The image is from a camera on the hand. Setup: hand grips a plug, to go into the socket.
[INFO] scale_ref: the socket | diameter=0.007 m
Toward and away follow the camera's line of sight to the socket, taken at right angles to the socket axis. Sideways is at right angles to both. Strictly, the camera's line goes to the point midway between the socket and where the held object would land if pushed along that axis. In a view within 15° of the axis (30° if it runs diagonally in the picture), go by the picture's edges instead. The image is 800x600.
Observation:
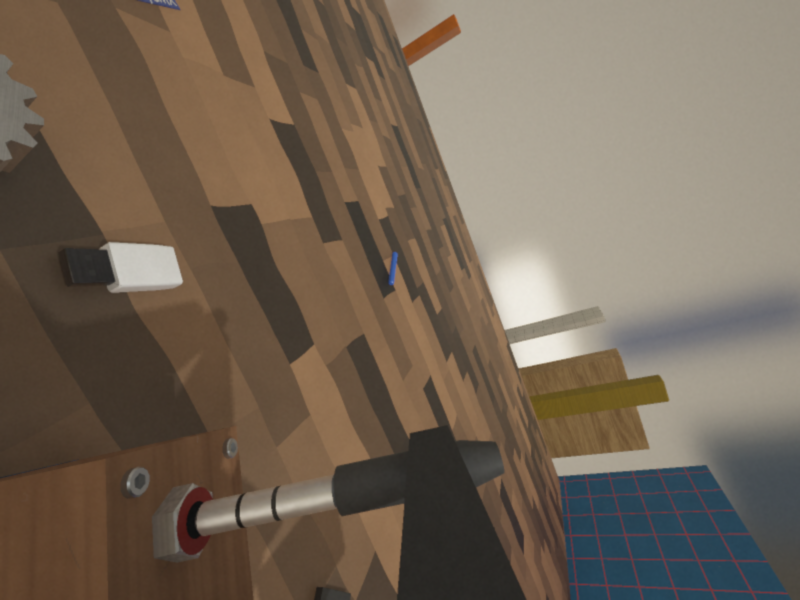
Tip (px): (201, 519)
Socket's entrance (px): (197, 519)
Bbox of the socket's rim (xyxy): [185, 500, 207, 539]
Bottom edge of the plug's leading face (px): (201, 531)
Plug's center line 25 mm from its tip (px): (317, 495)
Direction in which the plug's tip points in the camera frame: [-0.98, 0.22, 0.03]
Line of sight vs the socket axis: 56 deg
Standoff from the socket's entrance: 1.1 mm
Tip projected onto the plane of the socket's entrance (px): (196, 520)
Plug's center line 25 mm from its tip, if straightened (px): (317, 494)
